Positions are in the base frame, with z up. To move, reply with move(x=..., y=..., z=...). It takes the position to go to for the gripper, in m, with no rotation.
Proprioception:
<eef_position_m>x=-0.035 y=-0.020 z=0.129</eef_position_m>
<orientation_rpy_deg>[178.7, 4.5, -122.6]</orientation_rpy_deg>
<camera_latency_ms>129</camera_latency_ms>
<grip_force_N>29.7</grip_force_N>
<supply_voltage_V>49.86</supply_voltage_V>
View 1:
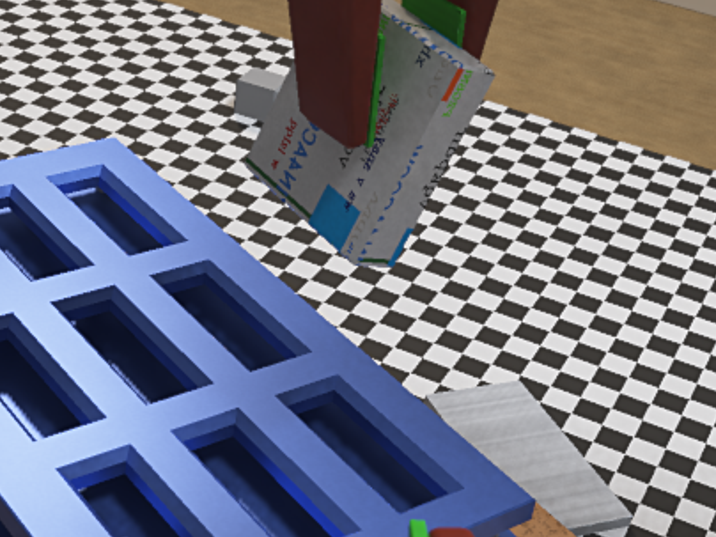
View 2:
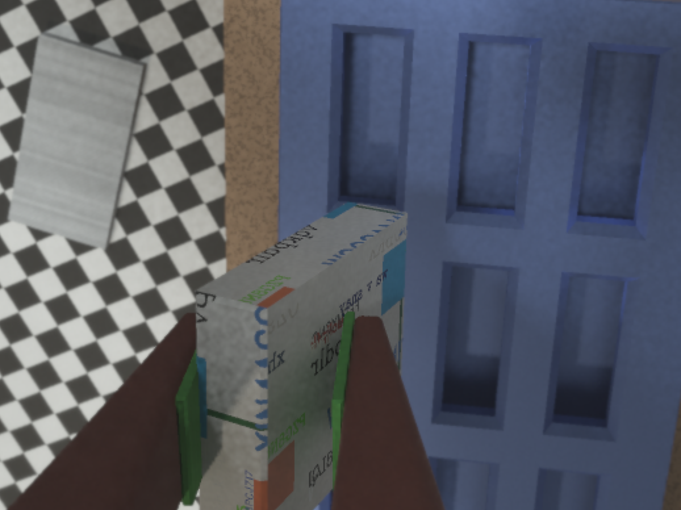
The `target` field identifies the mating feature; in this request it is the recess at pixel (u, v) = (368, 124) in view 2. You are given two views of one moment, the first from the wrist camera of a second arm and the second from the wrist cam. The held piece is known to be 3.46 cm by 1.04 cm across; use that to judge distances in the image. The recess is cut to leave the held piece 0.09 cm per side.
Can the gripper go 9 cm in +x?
move(x=0.055, y=-0.020, z=0.129)
